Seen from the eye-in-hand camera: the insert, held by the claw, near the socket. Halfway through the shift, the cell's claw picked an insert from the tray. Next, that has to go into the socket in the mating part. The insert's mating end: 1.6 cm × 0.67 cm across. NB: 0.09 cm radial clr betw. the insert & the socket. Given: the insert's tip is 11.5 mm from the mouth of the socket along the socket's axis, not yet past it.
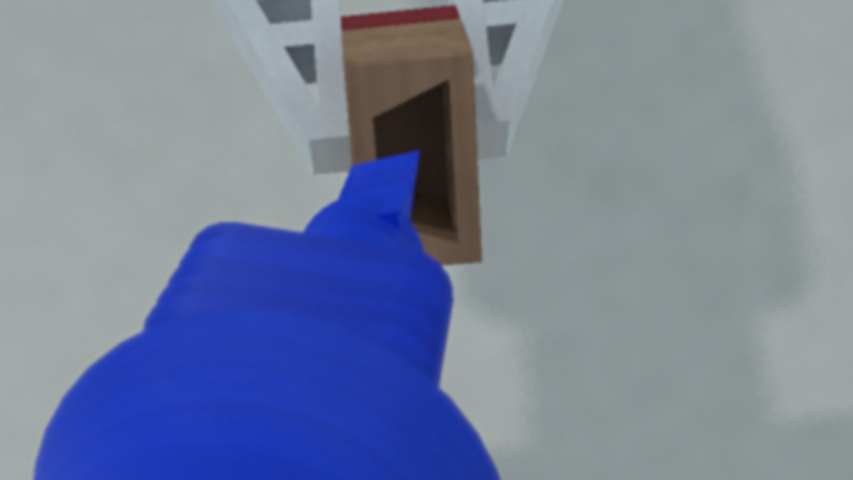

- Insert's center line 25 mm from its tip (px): (343, 319)
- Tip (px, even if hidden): (378, 216)
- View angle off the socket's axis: 18.0°
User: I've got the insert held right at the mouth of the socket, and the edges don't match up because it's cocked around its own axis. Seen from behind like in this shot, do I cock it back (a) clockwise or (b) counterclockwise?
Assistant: b
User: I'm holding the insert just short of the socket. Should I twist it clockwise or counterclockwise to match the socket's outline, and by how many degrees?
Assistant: Counterclockwise, 11.5 degrees.
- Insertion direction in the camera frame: [0.00, -0.50, 0.87]
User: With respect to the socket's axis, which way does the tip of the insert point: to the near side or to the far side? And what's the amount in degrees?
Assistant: 0.7° to the near side
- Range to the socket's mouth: 17.0 cm
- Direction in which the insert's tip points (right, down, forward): [0.17, -0.53, 0.83]
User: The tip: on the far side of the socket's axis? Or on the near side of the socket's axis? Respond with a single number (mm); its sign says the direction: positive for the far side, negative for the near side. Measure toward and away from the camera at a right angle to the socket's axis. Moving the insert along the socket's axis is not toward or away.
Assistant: 0.9
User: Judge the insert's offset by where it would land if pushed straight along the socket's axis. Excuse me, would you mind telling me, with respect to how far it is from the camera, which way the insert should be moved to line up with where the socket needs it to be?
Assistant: Nearer the camera
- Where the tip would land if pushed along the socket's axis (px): (374, 181)
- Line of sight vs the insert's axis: 22.7°
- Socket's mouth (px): (415, 167)
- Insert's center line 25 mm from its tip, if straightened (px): (387, 311)
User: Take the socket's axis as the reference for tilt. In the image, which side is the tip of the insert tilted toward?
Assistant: Right
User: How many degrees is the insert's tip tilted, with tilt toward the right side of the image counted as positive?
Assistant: 9.5°
